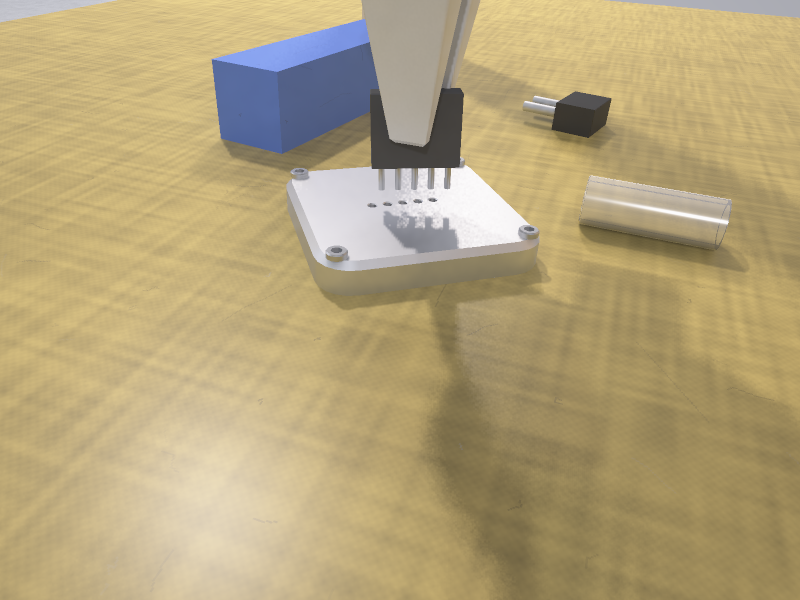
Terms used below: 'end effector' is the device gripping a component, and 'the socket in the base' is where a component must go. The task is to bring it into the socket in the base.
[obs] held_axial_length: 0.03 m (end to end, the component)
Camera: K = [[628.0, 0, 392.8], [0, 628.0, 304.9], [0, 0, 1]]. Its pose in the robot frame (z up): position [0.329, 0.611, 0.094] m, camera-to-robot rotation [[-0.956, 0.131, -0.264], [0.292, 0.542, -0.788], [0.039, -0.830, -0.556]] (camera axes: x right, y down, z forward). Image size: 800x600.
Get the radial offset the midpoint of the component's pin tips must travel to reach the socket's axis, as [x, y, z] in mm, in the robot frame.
[2.1, -4.0, 0.0]

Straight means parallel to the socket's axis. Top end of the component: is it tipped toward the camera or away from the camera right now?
away

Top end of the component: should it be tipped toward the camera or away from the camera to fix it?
toward

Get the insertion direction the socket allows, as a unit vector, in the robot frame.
[0.00, 0.00, -1.00]
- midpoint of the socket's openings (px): (403, 202)
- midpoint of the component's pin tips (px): (414, 188)

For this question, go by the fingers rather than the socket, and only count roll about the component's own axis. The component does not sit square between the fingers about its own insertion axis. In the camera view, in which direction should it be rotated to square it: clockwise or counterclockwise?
Clockwise
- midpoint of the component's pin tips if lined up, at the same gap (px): (403, 184)
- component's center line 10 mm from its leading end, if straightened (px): (416, 157)

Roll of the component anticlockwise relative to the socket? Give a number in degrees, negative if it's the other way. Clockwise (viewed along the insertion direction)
-14

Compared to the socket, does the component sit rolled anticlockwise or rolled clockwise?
clockwise
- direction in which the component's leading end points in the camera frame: [0.00, 0.85, 0.53]
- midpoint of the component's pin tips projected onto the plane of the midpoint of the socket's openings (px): (413, 207)

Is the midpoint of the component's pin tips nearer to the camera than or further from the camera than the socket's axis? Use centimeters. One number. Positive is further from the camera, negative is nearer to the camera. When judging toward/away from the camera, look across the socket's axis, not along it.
-0.3

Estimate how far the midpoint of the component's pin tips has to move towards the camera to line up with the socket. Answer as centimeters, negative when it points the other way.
-0.3

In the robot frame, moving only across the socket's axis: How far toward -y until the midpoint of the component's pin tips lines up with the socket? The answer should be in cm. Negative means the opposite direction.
0.4

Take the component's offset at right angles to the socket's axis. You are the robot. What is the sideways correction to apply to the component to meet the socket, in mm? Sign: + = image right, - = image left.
-3 mm

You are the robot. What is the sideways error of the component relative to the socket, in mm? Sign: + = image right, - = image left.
+3 mm
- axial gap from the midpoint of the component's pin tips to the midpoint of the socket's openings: 0.6 cm
